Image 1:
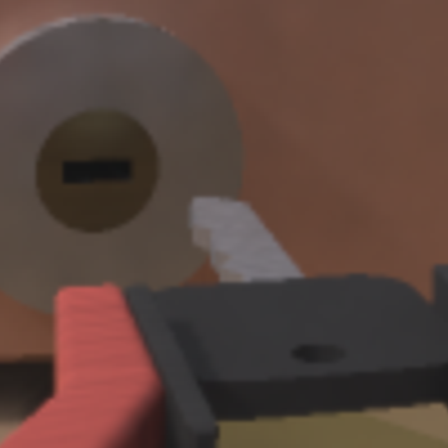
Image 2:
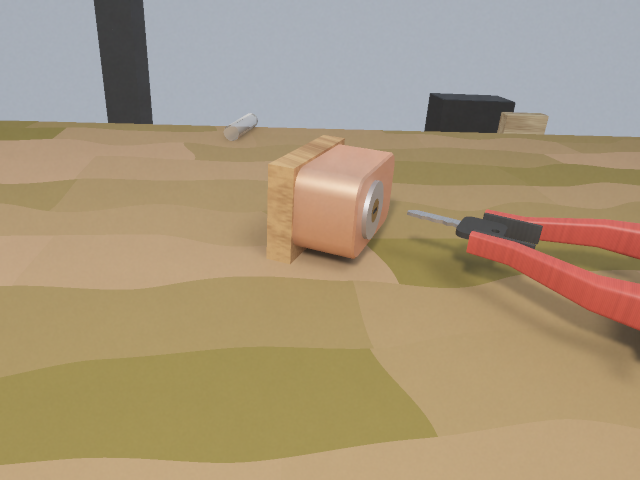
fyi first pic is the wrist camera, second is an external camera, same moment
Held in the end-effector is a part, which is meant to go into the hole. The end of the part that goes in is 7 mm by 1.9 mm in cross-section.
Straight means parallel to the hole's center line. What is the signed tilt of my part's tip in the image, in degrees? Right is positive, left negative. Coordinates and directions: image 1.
7°
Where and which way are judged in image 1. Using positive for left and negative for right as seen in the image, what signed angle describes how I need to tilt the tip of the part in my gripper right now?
7°
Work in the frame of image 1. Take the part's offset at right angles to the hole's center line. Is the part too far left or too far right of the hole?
right
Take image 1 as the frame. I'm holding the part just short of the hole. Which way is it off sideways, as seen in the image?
Right.
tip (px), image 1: (203, 207)
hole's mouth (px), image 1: (97, 171)
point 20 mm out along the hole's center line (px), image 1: (151, 223)
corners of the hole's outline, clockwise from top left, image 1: (62, 161), (133, 158), (132, 180), (61, 183)
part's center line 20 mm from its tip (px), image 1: (247, 270)
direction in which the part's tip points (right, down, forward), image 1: [-0.01, -0.12, 0.99]
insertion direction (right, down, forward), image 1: [-0.13, -0.11, 0.98]
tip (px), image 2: (407, 212)
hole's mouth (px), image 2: (375, 210)
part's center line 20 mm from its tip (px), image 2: (445, 221)
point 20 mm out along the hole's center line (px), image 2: (412, 217)
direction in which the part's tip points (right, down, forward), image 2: [-0.87, -0.26, 0.42]
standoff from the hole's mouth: 16.2 mm
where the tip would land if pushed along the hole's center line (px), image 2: (378, 206)
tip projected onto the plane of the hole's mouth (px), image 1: (155, 167)
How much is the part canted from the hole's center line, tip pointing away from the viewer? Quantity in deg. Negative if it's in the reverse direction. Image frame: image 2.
+6
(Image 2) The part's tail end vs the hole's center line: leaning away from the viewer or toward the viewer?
toward
